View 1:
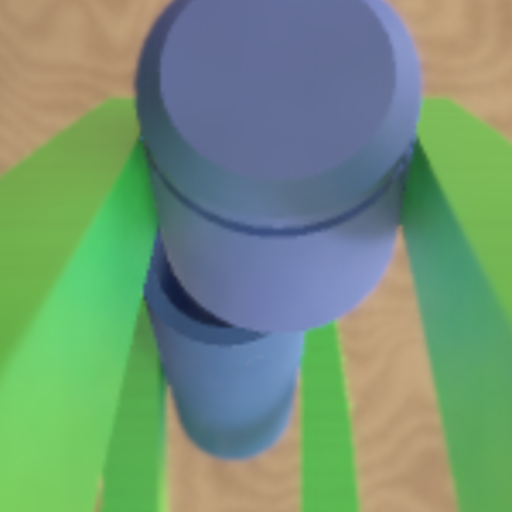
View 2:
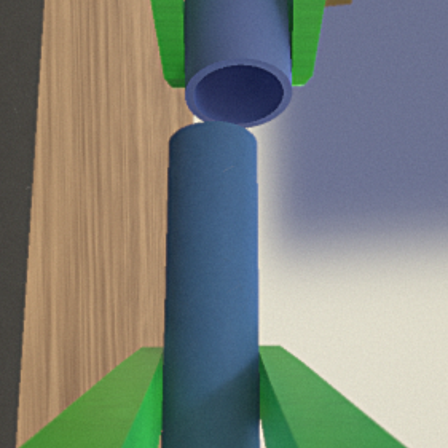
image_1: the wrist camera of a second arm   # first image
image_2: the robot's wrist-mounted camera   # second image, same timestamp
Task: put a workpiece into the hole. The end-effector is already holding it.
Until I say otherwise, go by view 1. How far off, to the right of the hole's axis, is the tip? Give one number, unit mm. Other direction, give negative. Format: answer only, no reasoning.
-4.3

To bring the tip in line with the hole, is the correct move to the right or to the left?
Right

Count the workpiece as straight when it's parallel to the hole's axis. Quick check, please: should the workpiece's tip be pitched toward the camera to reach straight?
No

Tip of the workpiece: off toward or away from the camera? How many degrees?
Toward, 5°

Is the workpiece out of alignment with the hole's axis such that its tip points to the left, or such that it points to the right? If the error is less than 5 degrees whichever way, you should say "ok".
ok

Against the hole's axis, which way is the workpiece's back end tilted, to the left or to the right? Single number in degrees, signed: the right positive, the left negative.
-1
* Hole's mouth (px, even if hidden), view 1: (279, 218)
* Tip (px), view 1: (225, 257)
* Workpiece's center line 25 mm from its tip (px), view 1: (229, 323)
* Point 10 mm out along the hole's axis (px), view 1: (279, 262)
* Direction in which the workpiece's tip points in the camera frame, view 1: [0.02, -0.37, -0.93]
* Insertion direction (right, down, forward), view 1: [0.00, -0.44, -0.90]
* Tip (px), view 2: (212, 145)
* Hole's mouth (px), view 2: (238, 96)
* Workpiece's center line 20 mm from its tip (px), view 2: (211, 262)
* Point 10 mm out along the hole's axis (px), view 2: (240, 148)
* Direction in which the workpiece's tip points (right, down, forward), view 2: [0.01, -0.97, 0.25]
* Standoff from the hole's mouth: 9.3 mm
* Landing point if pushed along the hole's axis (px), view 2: (212, 97)
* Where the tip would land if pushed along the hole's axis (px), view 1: (221, 216)

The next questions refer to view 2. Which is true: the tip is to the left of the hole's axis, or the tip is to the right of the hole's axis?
Left

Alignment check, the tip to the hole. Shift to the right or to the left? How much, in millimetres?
4.3 mm right
